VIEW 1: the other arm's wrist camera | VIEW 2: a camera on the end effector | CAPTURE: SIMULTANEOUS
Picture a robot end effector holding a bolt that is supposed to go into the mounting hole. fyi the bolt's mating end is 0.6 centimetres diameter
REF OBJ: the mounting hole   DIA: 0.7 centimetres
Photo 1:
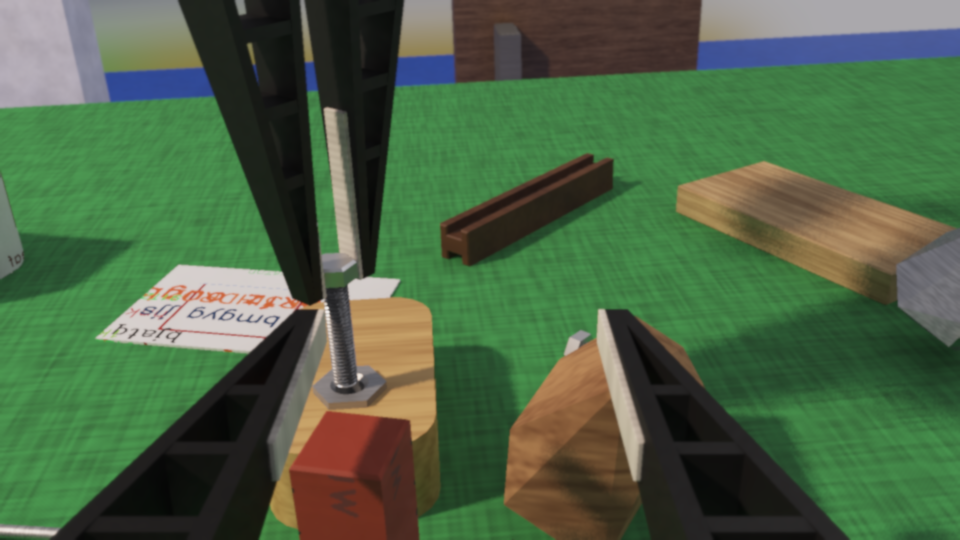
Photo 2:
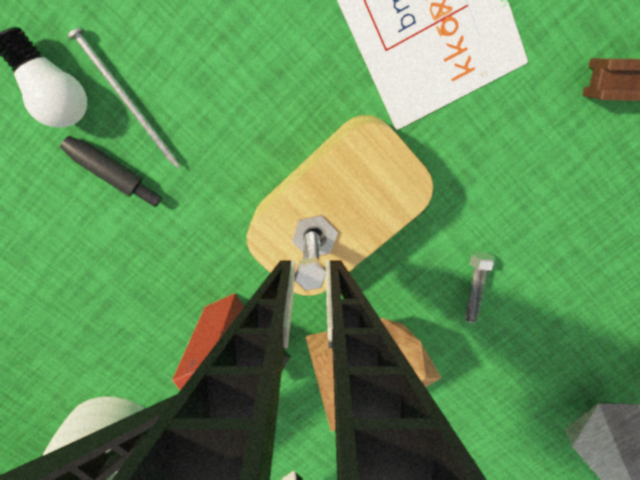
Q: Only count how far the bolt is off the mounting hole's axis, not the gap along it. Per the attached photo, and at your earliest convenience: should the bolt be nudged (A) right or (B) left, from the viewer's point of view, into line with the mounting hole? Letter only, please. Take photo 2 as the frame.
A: A
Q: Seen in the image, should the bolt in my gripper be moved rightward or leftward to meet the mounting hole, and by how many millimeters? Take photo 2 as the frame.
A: Rightward, 1.1 mm
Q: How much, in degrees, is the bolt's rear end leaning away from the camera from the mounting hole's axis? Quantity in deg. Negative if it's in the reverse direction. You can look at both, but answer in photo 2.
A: 0
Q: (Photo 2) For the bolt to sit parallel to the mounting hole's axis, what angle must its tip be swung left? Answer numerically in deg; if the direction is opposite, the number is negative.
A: 0
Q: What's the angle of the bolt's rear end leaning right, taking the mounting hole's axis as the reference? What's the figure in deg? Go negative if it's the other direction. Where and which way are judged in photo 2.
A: 0
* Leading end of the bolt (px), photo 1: [346, 381]
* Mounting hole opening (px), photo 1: [349, 383]
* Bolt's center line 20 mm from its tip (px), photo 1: [337, 308]
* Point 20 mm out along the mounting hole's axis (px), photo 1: [341, 311]
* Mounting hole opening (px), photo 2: [314, 237]
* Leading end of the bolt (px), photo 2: [312, 239]
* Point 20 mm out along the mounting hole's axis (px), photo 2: [314, 259]
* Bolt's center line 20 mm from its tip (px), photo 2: [311, 261]
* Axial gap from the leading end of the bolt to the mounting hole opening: 1.3 mm
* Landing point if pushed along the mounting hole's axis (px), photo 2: [312, 237]
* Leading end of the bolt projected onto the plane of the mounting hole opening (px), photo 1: [346, 385]
